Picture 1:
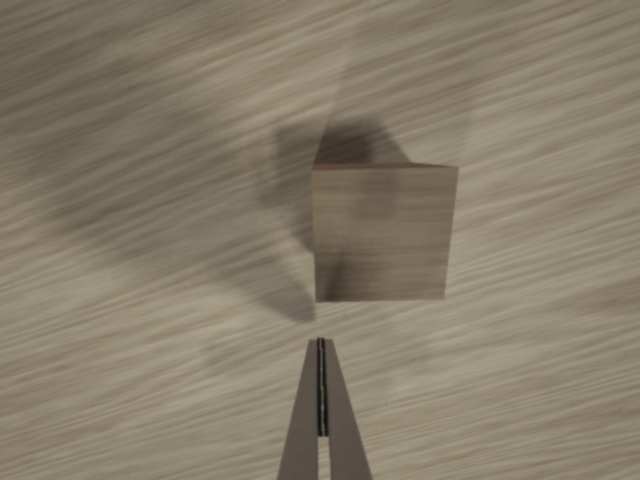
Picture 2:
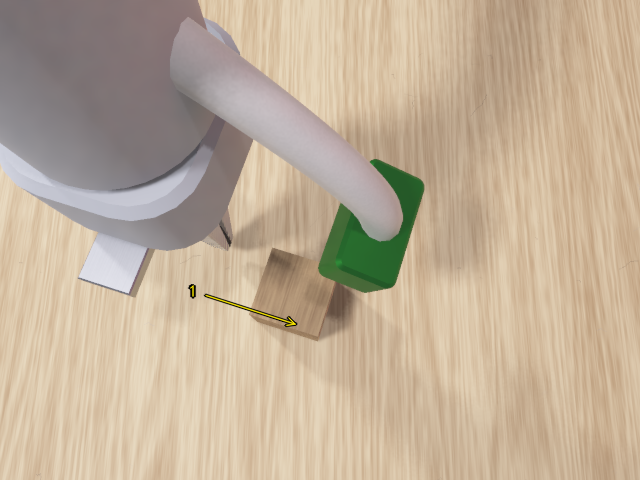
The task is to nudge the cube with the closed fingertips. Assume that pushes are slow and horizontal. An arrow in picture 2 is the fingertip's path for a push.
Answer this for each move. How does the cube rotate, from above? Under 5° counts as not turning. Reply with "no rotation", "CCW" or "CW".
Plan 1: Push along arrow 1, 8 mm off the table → CCW
